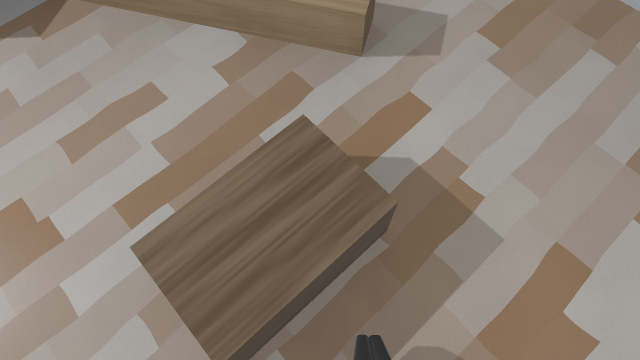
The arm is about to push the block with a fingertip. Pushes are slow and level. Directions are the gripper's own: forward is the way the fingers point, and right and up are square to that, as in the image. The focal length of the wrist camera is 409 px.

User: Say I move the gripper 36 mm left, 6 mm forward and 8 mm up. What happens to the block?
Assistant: It slides, and turns clockwise by about 20° (seen from above).

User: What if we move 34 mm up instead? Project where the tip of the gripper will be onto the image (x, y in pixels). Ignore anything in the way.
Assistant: (370, 231)
